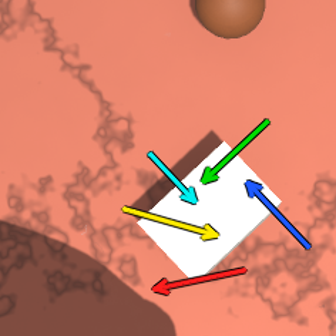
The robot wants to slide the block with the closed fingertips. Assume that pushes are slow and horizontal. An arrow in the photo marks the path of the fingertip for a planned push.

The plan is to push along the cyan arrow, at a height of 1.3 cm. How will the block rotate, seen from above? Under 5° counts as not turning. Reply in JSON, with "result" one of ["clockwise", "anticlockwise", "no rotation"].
{"result": "no rotation"}
